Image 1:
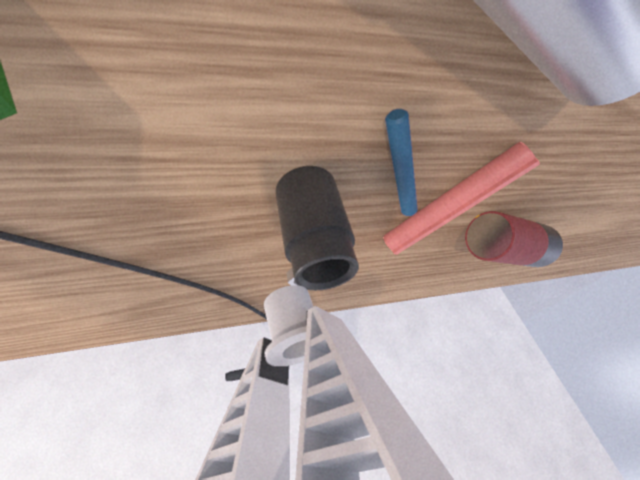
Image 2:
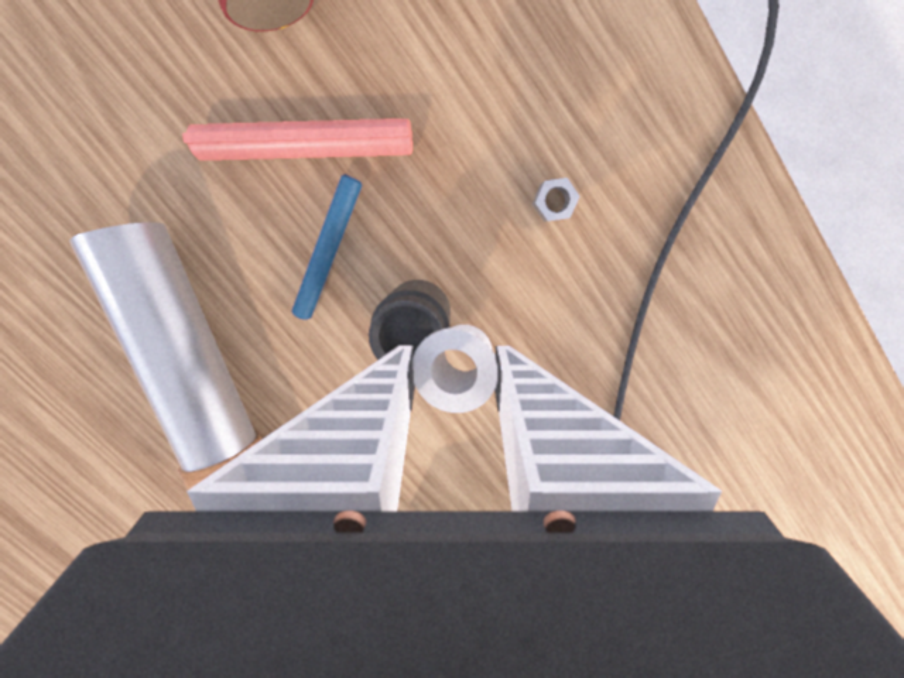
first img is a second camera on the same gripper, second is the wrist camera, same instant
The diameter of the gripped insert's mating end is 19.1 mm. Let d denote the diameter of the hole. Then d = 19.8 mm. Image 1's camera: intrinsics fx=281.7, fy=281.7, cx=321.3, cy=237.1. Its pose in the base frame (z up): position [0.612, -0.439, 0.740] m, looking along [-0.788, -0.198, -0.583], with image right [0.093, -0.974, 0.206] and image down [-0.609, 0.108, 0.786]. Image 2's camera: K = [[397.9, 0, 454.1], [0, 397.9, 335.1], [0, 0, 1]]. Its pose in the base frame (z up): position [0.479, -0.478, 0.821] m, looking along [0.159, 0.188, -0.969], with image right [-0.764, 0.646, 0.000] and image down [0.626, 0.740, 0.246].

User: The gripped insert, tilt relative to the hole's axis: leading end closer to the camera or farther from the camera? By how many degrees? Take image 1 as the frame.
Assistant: Farther, 6°
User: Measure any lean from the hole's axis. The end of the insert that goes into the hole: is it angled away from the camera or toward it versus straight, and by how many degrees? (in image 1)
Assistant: Away from the camera, 6°
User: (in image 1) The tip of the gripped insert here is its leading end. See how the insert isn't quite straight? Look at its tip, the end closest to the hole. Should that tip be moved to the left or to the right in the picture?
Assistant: Right
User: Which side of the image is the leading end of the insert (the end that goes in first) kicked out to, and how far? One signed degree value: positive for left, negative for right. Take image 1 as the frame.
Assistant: 7°
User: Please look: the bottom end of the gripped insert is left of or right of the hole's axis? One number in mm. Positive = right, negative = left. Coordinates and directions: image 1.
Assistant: -18.1
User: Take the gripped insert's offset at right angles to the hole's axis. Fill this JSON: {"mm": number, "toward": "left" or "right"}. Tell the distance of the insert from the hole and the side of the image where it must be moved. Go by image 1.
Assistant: {"mm": 18.1, "toward": "right"}
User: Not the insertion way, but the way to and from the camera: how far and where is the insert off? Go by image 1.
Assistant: 10.5 mm too far from the camera
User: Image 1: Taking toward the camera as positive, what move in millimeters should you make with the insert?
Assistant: 10.5 mm
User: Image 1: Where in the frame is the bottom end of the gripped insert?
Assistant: (286, 299)
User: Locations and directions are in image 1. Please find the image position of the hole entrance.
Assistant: (327, 275)
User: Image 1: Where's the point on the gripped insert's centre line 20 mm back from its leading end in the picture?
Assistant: (299, 344)
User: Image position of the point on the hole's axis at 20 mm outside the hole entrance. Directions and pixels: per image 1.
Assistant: (339, 323)
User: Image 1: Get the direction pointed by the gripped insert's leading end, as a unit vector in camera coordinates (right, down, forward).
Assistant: [-0.32, -0.69, 0.65]
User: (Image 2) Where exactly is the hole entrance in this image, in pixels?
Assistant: (405, 338)
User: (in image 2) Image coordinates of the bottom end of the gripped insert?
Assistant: (464, 351)
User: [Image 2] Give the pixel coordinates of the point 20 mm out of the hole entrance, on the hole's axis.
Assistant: (398, 355)
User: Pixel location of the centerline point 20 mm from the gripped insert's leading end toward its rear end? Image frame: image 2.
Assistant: (455, 370)
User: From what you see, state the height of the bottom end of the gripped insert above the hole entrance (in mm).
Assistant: 1.7 mm
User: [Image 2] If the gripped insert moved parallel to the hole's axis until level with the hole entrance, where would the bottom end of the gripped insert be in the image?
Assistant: (464, 350)
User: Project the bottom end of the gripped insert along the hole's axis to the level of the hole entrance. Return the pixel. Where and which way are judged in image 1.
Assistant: (286, 295)
